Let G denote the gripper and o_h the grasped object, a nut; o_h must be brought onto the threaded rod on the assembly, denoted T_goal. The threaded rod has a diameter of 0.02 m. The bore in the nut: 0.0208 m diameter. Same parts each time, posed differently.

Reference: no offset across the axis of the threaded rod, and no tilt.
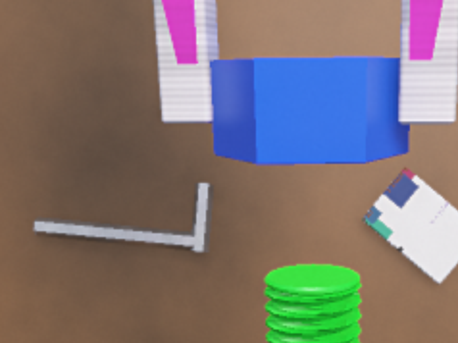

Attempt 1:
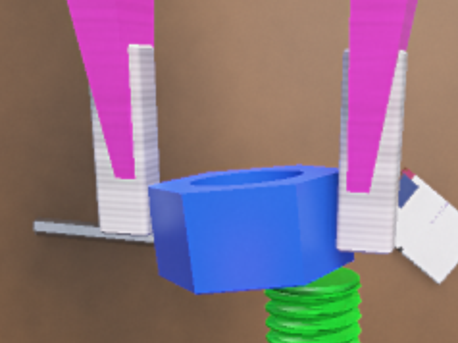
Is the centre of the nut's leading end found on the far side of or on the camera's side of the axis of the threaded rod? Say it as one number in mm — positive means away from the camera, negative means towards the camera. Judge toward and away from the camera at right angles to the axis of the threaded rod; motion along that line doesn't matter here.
-8

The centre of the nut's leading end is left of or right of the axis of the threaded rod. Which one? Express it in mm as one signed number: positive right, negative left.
-11
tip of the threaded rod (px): [312, 275]

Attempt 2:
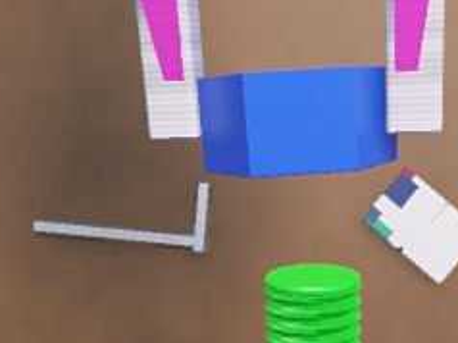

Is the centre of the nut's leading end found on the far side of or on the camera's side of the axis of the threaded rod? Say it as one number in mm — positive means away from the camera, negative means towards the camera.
0

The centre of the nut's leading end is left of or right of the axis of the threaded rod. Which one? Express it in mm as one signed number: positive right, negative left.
-2
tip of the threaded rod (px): [312, 275]

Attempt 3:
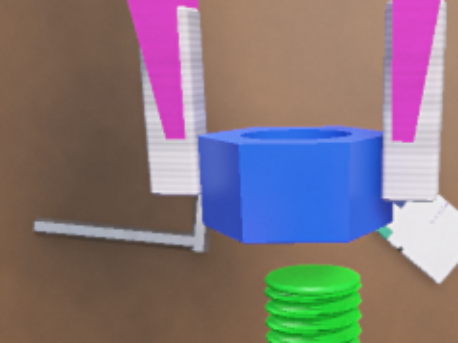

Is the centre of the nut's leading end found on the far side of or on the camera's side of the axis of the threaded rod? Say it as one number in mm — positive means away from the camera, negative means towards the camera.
-1

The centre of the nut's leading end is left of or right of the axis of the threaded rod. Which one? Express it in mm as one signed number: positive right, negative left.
-3
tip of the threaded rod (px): [312, 275]

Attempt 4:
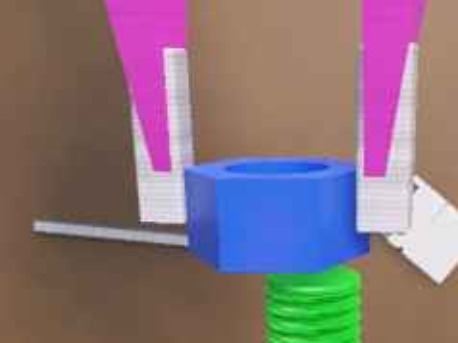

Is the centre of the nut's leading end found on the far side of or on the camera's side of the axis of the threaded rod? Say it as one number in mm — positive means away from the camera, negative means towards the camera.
+3

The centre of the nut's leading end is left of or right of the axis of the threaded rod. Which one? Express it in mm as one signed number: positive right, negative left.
-7
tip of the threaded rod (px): [312, 275]

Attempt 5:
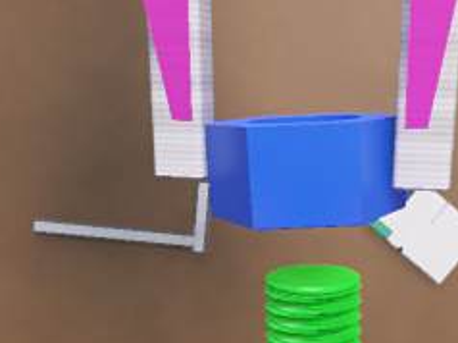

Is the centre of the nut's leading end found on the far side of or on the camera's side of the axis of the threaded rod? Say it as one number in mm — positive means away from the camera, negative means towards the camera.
-4

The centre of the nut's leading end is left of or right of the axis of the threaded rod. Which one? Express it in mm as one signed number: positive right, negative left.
-1
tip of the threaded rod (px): [312, 275]
